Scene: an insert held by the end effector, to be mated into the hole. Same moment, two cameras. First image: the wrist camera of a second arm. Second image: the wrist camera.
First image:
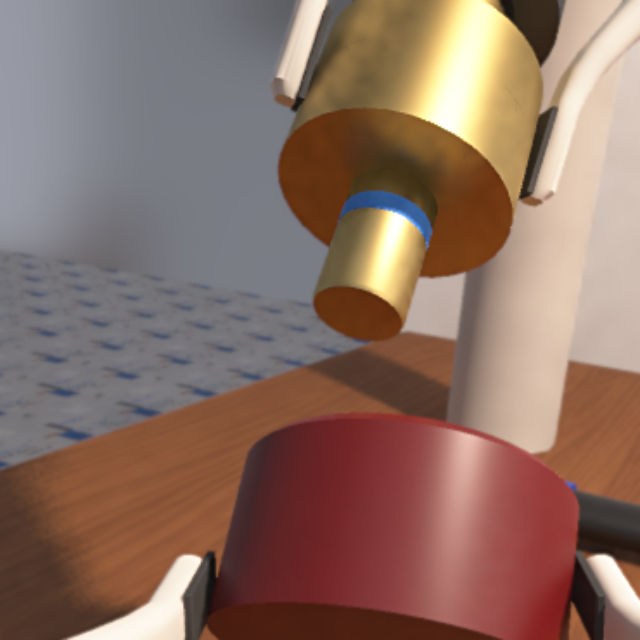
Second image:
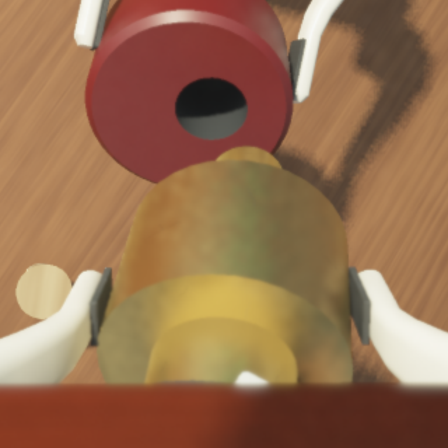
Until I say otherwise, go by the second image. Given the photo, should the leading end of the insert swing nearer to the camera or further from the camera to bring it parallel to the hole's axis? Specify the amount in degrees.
Nearer, 0.4°
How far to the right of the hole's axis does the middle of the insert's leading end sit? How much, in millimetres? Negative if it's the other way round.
8.2
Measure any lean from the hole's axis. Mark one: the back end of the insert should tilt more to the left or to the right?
right
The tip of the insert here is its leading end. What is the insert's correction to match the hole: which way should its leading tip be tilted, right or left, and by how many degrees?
Left, 5.4 degrees
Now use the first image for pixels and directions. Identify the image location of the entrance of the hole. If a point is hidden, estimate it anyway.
[380, 474]
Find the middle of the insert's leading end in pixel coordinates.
[357, 314]
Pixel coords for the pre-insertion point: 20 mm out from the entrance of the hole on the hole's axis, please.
[401, 357]
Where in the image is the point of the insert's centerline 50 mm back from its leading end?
[429, 90]
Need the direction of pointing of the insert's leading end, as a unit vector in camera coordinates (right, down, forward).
[-0.24, 0.86, -0.44]
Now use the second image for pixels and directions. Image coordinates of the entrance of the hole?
[211, 109]
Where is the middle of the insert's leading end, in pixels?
[247, 174]
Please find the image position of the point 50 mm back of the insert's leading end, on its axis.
[224, 358]
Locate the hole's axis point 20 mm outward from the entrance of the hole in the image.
[209, 158]
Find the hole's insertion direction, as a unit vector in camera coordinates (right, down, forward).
[-0.01, -0.61, 0.80]
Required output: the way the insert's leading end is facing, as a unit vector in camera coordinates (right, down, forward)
[0.09, -0.60, 0.80]
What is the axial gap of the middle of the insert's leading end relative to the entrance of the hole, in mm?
25.2 mm
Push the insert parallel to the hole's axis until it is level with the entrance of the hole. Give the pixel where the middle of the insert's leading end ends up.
[245, 111]
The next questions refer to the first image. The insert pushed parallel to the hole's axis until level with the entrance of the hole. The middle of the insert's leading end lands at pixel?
[327, 459]
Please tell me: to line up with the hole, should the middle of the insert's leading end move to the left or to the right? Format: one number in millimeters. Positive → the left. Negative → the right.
-8.0
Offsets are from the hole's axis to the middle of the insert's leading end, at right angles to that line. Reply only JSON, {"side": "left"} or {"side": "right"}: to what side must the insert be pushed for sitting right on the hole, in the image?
{"side": "right"}
